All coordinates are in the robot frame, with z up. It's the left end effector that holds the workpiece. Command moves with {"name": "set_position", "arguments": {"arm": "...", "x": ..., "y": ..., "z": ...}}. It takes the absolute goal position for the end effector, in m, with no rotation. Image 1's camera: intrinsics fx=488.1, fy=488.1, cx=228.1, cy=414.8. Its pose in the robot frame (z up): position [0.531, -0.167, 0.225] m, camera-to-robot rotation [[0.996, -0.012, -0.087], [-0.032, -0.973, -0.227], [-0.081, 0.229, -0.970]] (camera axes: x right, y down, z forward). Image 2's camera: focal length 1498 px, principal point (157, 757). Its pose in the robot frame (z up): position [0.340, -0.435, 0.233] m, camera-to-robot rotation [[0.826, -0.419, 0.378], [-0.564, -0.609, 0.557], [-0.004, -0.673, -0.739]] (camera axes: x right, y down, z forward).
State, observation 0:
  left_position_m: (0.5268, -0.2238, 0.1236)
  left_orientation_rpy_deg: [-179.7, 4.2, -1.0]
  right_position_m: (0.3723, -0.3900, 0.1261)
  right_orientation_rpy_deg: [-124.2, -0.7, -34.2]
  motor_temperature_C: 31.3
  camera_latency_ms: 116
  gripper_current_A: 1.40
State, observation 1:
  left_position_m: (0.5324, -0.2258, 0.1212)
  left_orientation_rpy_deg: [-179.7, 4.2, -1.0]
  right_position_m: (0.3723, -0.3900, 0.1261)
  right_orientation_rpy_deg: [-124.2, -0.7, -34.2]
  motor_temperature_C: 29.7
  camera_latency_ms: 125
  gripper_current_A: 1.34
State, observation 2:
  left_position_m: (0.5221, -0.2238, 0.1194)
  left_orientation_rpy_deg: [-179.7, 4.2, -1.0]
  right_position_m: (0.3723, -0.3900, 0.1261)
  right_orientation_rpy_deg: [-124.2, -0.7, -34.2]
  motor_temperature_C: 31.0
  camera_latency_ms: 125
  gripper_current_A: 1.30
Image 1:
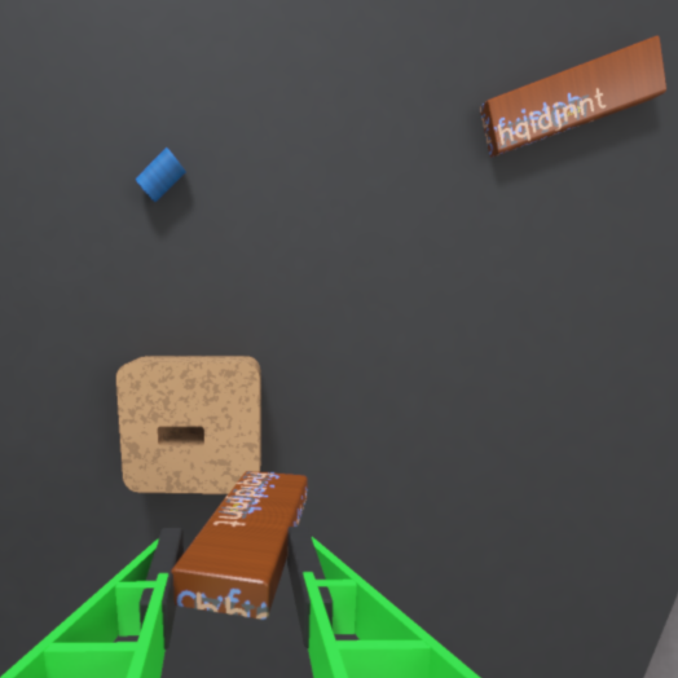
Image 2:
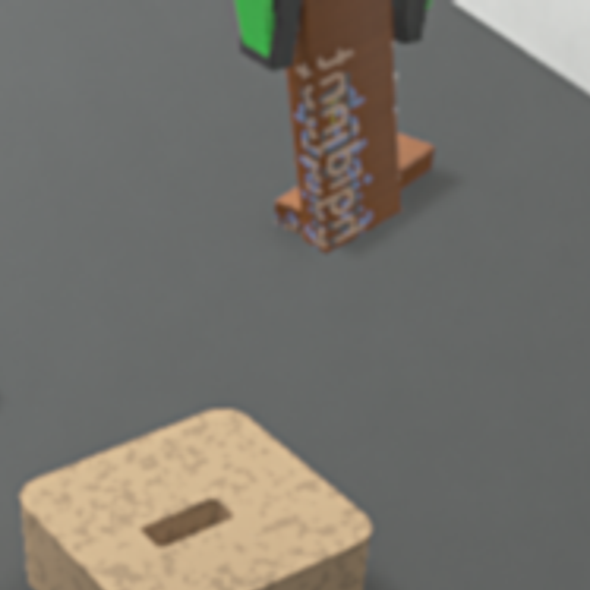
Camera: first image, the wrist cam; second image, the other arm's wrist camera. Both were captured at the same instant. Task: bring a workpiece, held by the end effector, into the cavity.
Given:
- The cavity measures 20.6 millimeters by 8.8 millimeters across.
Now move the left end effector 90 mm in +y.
{"name": "set_position", "arguments": {"arm": "left", "x": 0.5221, "y": -0.1338, "z": 0.1194}}

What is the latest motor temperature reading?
31.0 C

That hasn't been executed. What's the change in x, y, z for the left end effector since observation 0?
(-0.0047, 0.0000, -0.0042)

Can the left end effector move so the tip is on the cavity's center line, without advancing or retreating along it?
{"name": "set_position", "arguments": {"arm": "left", "x": 0.4821, "y": -0.2238, "z": 0.1194}}
